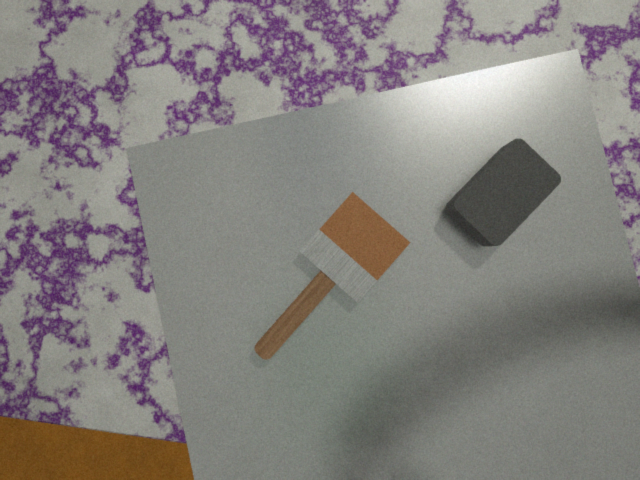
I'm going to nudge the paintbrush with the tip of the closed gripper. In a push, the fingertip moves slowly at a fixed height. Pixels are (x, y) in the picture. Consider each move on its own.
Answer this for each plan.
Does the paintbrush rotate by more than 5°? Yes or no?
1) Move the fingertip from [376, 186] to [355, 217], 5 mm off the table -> No
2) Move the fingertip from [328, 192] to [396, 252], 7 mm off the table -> Yes
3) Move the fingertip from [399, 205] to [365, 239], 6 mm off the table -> No
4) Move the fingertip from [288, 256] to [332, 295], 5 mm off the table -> Yes
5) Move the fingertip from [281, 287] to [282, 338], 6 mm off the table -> Yes
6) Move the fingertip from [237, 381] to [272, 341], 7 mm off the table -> No
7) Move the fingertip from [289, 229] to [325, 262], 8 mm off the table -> No
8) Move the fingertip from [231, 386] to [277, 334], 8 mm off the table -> No
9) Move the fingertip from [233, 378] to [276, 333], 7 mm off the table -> No
